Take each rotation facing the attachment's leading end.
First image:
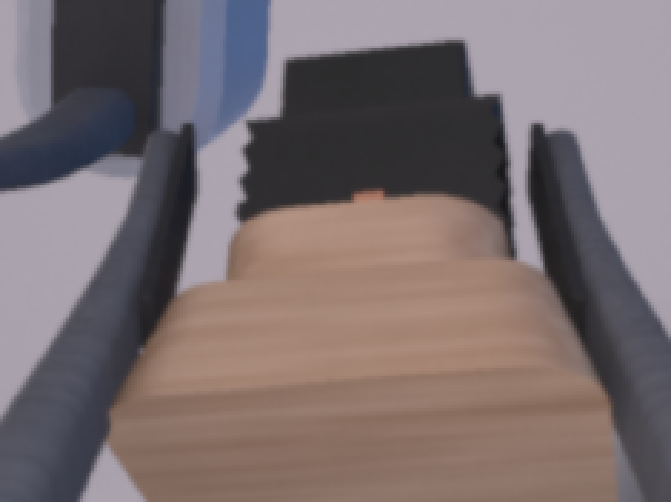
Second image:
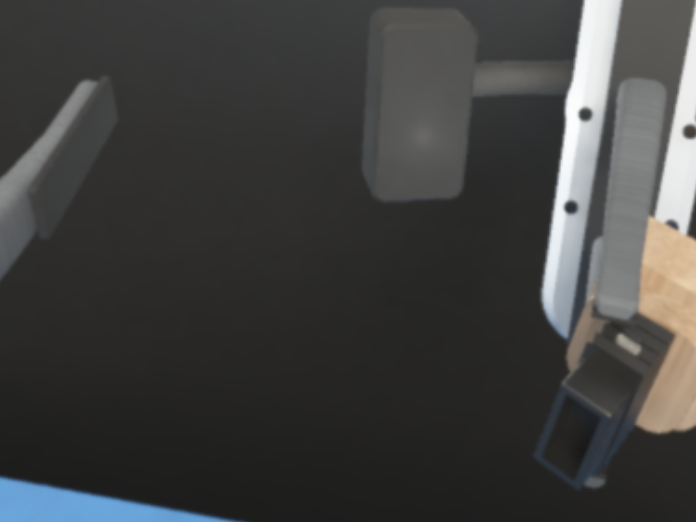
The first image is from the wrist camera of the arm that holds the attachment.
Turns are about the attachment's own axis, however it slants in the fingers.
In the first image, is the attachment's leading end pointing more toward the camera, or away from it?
away
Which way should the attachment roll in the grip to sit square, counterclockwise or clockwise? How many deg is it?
counterclockwise, 10.2°
